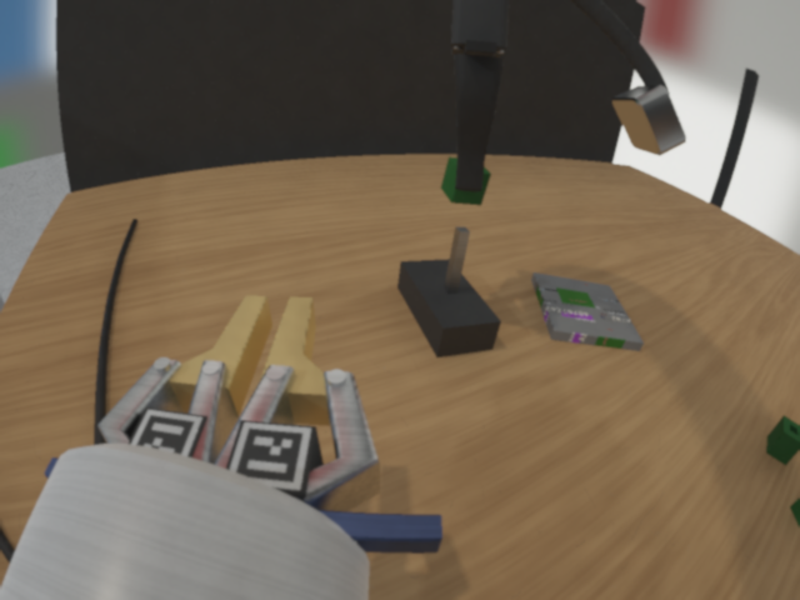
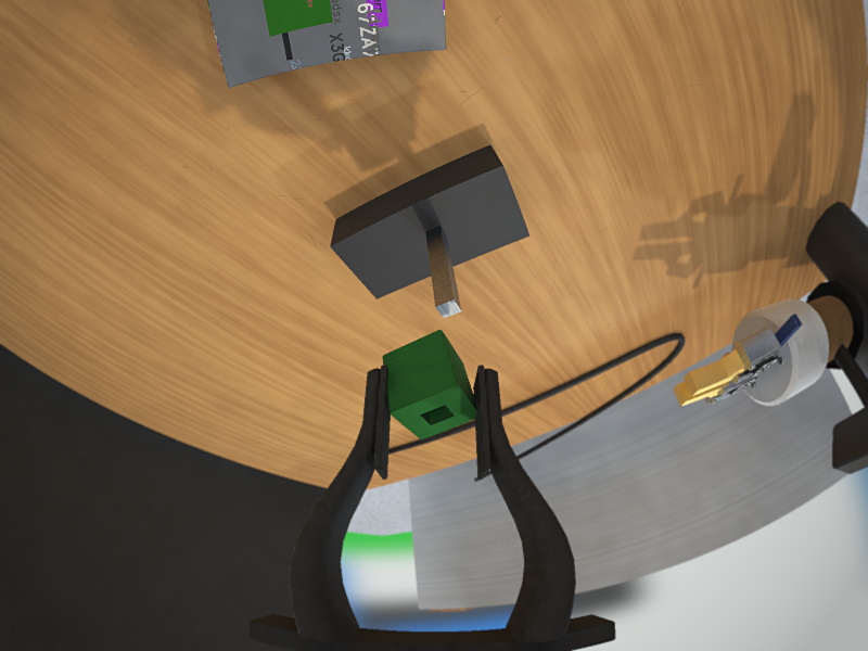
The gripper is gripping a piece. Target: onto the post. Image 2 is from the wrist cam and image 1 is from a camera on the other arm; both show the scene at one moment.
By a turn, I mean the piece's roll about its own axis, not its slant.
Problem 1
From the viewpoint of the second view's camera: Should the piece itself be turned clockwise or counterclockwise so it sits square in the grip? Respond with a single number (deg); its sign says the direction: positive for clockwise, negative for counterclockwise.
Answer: 24
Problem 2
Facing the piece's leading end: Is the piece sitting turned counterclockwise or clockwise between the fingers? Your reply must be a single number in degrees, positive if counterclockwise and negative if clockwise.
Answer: -24
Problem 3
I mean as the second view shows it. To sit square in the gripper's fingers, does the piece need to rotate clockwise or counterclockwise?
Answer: clockwise
